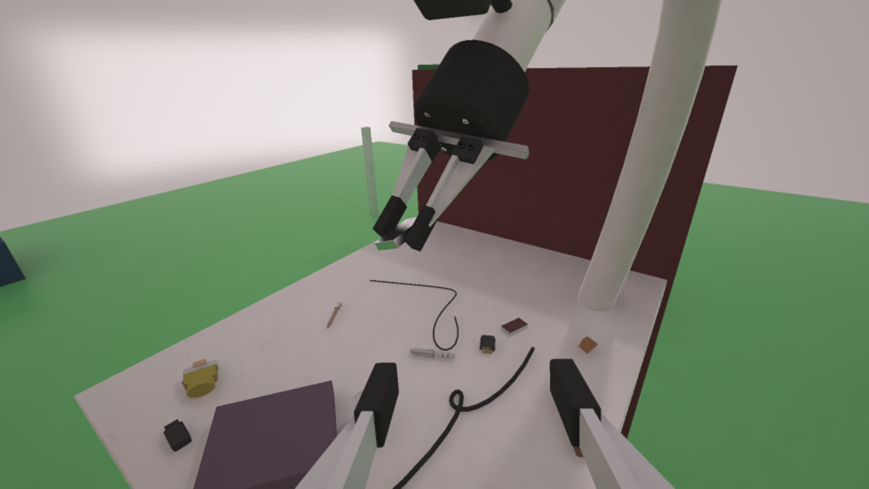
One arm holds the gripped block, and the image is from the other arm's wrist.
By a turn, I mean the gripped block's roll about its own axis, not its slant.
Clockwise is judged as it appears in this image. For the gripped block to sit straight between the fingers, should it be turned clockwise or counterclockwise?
clockwise
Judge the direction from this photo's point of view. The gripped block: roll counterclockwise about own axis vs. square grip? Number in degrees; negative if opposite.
26
